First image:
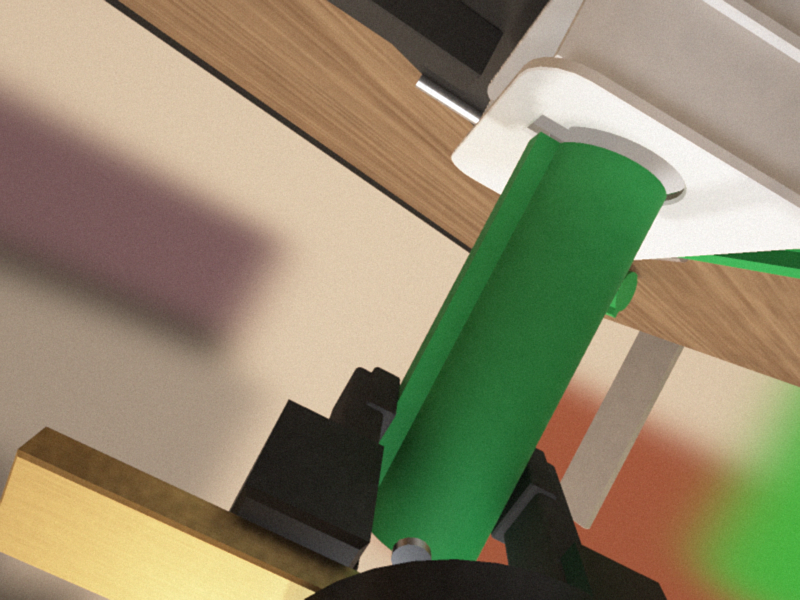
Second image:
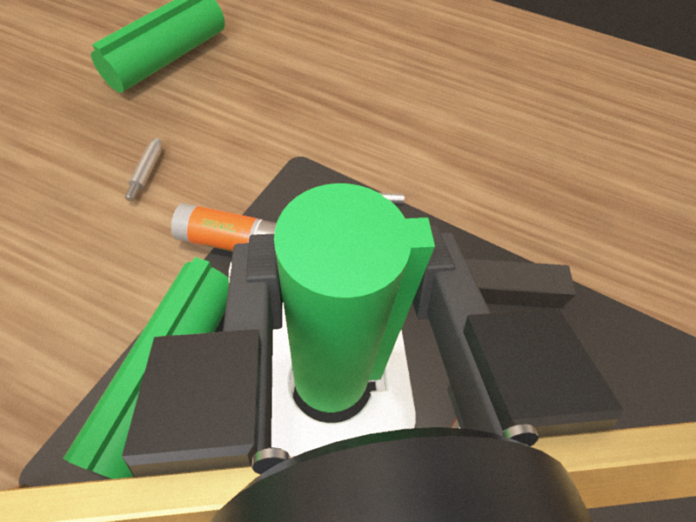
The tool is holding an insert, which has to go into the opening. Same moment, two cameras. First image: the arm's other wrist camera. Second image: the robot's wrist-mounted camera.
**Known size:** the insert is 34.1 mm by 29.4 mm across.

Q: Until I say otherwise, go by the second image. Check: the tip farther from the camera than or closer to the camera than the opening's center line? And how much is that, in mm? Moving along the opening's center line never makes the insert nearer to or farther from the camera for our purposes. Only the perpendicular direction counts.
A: farther, 1.6 mm
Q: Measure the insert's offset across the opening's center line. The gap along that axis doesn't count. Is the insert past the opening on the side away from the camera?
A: Yes
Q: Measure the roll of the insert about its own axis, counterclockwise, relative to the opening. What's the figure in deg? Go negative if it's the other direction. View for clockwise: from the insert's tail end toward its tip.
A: 0
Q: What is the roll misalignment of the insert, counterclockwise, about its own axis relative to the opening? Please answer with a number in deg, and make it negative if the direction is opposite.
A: 0
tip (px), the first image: (604, 176)
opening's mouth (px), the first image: (610, 168)
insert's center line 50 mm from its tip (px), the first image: (506, 361)
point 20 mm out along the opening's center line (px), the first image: (570, 243)
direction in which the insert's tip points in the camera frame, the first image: [0.47, -0.88, 0.01]
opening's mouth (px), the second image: (331, 379)
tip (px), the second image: (331, 374)
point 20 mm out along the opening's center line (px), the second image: (333, 362)
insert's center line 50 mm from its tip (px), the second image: (335, 323)
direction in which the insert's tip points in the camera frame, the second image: [-0.06, 0.52, 0.85]
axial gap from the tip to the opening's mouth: 1.6 mm
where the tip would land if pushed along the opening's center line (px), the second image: (330, 375)
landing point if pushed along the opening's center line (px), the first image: (607, 170)
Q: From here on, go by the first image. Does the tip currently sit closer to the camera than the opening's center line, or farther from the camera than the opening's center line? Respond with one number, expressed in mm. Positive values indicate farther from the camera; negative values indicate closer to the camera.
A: 1.6
